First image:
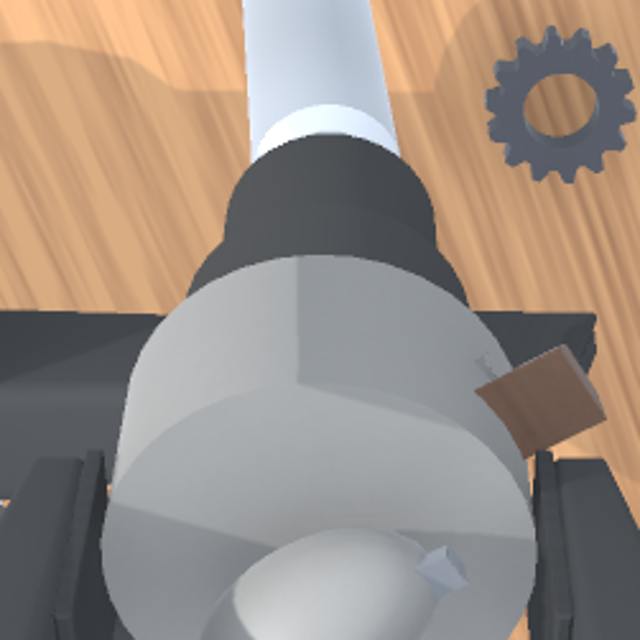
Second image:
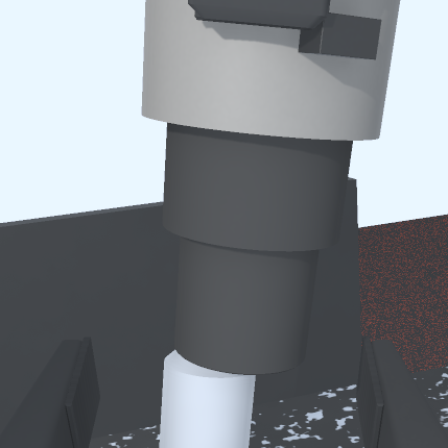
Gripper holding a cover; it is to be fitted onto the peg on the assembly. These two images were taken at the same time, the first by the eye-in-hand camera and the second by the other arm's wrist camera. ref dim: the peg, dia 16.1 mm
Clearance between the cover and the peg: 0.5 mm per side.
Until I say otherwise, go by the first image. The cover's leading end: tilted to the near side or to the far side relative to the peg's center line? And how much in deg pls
0 degrees

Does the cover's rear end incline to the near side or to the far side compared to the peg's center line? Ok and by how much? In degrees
0 degrees

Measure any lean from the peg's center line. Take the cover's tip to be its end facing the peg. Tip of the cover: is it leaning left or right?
Right.

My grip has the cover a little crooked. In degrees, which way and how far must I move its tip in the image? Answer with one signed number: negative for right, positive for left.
4°

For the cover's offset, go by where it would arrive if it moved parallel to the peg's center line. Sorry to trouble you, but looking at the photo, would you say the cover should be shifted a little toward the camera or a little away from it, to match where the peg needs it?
toward

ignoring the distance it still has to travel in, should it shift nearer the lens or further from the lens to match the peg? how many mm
nearer the lens, 4.9 mm

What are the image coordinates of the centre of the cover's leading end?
(330, 228)

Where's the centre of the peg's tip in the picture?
(328, 183)

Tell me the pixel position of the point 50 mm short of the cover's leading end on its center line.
(321, 513)

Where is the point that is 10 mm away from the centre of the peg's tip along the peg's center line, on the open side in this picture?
(334, 228)

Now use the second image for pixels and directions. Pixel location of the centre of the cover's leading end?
(239, 350)

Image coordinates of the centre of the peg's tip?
(211, 352)

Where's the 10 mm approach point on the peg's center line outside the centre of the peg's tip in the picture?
(215, 295)

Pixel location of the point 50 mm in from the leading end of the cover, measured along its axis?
(269, 34)

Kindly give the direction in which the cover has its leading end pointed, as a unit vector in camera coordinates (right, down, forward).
[-0.09, 0.92, 0.38]

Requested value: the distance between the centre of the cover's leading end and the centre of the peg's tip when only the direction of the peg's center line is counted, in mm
1.0 mm

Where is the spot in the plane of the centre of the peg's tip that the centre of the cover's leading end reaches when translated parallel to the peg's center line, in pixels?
(239, 355)

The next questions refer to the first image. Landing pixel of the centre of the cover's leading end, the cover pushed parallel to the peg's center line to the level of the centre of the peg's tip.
(330, 224)
